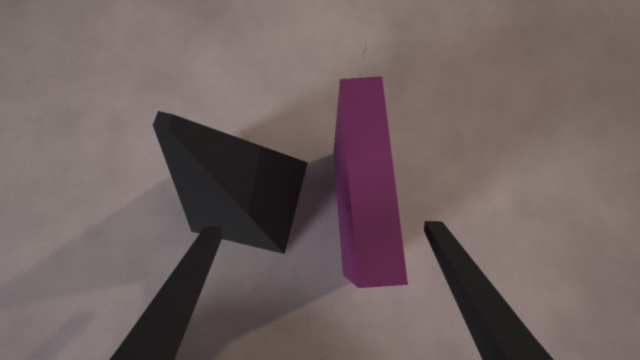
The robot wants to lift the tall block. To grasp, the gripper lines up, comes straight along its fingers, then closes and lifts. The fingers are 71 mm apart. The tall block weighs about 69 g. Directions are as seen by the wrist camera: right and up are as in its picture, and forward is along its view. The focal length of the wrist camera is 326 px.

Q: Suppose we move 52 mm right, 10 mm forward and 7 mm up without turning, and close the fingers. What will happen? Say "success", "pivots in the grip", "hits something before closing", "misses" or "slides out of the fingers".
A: hits something before closing

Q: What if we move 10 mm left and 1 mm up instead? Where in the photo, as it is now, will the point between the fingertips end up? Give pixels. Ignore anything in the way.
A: (293, 226)

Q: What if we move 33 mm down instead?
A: (323, 322)

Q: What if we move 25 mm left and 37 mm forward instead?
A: (268, 216)

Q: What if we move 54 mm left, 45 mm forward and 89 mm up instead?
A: (210, 33)

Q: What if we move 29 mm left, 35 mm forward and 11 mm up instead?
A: (259, 193)

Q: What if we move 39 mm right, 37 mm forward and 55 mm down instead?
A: (406, 335)

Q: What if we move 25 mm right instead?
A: (394, 228)
